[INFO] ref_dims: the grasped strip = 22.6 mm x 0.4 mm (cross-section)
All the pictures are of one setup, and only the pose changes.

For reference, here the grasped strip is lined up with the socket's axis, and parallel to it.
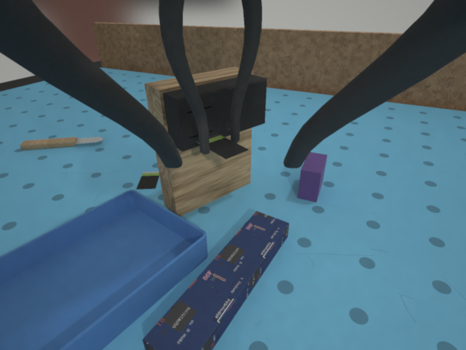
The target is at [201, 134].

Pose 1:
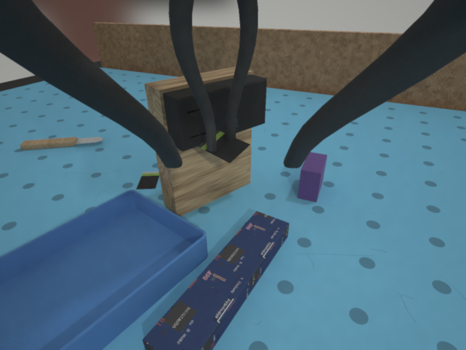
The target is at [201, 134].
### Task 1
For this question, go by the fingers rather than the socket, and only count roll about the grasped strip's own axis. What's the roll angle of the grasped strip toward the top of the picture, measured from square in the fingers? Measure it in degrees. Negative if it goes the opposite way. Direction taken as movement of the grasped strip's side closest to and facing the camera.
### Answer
-21
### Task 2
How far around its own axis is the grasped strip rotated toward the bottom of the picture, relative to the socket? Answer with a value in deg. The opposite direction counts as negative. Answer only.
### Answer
21
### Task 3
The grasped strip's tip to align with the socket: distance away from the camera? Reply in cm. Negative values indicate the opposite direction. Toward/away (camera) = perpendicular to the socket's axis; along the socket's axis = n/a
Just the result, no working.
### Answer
-0.03
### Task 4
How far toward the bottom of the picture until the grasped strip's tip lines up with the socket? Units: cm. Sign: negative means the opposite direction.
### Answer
-0.02

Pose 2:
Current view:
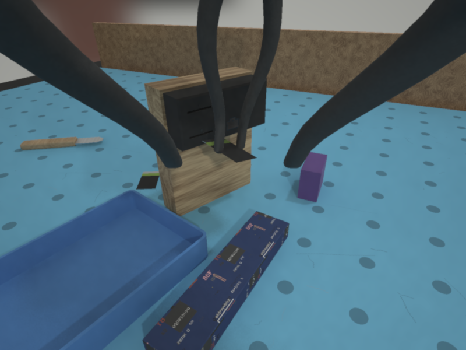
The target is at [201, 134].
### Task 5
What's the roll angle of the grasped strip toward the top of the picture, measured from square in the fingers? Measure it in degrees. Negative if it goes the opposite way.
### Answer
3
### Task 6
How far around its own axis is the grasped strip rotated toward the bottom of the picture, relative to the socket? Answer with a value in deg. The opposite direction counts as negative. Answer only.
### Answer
-12
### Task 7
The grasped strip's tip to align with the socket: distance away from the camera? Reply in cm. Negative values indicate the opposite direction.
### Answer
-0.16
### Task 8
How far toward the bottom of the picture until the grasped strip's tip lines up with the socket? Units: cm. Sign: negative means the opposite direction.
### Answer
0.10

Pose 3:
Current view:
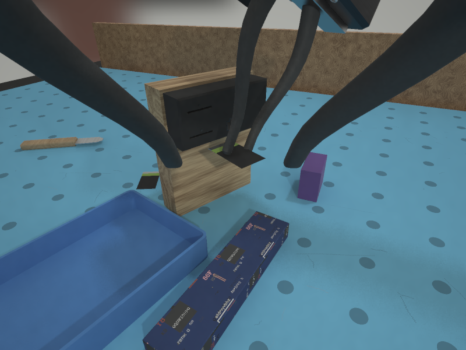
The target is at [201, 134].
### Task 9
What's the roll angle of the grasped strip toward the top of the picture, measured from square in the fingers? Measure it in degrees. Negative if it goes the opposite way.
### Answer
-28
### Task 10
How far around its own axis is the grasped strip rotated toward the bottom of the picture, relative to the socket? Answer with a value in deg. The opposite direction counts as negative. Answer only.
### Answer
0
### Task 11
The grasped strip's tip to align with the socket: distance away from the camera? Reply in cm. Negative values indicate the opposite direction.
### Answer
0.03
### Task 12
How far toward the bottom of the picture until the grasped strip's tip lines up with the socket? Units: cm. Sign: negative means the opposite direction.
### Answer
0.01

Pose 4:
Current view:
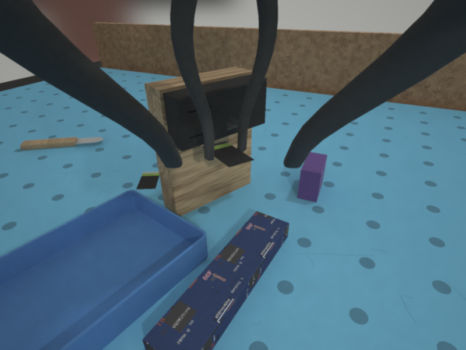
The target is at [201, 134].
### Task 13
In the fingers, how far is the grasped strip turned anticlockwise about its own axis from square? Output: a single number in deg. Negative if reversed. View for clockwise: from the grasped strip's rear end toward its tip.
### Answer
0
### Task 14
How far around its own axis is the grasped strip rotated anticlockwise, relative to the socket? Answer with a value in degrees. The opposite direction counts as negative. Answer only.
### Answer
-3
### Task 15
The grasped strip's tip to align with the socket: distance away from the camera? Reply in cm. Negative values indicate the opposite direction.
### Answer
-0.16
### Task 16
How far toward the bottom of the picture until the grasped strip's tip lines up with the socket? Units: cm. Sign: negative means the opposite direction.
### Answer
-0.21

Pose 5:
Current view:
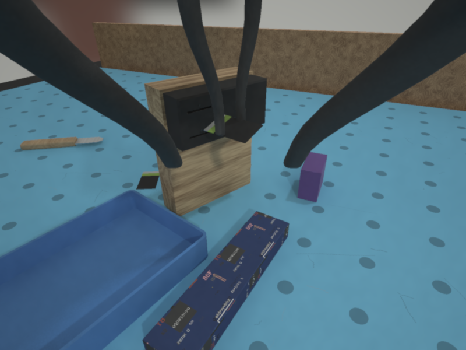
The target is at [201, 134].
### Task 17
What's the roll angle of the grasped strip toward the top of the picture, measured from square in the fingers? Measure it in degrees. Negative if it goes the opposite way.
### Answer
-17
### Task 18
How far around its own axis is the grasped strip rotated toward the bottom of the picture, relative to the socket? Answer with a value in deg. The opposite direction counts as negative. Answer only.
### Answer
16
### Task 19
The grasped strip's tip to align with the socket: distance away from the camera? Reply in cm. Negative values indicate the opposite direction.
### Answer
1.00
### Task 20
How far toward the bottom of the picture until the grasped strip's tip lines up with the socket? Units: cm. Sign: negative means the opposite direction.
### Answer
1.31

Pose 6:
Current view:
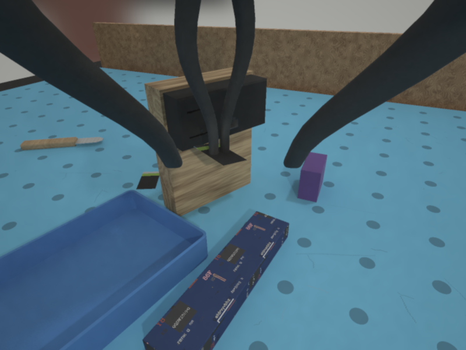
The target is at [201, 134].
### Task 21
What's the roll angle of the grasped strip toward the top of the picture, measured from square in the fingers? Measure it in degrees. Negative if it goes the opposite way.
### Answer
8
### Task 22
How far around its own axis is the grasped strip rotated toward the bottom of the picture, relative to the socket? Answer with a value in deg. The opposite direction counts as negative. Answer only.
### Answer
-8
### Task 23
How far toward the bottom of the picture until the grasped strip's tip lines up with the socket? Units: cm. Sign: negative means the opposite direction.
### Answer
-0.56

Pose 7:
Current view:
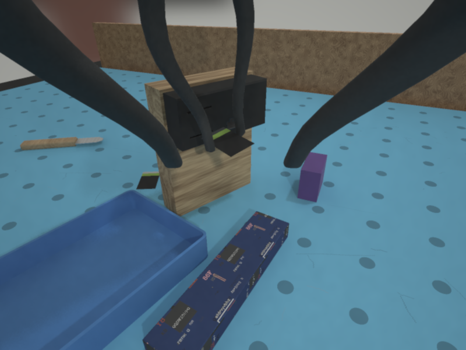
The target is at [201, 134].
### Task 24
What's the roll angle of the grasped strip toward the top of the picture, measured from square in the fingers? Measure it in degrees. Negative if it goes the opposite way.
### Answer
0
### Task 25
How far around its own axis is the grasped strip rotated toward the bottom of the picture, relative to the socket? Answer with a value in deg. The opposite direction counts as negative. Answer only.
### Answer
10
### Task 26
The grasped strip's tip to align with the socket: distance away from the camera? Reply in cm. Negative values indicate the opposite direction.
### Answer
-0.01
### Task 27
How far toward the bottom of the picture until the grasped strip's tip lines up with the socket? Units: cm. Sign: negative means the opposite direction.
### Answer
0.57
